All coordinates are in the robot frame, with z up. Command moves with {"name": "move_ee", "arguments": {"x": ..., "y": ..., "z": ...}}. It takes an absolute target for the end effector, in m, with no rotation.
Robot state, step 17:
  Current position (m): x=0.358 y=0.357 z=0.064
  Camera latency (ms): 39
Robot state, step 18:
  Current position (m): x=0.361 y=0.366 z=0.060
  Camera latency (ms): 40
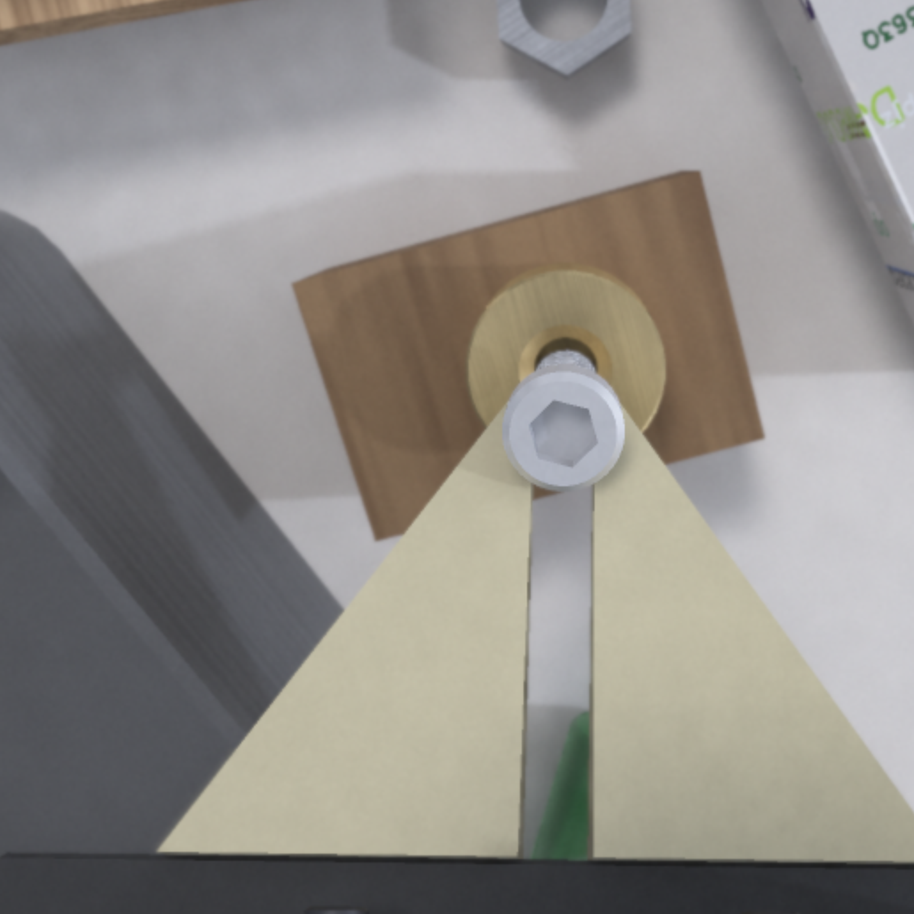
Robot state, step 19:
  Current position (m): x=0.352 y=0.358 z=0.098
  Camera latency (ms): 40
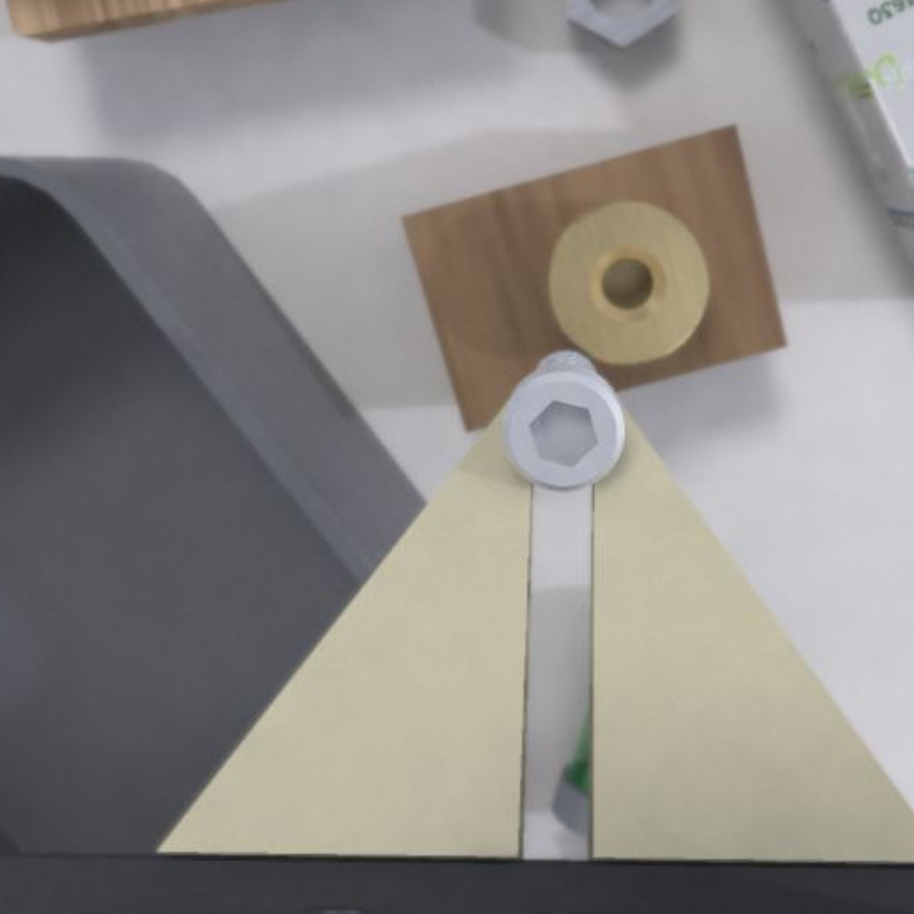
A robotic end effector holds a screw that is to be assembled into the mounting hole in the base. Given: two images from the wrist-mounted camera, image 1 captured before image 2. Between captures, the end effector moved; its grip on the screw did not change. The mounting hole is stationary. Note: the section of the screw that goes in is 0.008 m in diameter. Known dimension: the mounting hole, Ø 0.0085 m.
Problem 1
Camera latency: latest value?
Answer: 40 ms
